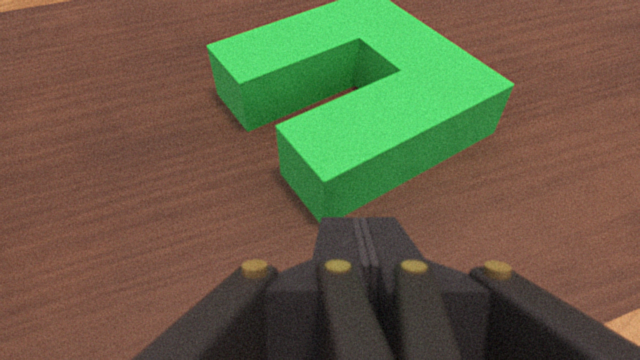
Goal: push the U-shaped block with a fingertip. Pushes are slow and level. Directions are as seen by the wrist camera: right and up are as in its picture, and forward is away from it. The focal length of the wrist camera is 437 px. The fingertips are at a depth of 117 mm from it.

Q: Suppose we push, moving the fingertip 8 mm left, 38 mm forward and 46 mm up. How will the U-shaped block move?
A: It slides, and turns clockwise by about 20° (seen from above).

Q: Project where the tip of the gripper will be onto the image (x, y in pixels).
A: [326, 102]

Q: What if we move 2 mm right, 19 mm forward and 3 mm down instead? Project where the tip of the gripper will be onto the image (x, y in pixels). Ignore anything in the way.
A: [359, 247]

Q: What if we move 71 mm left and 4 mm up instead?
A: [92, 234]
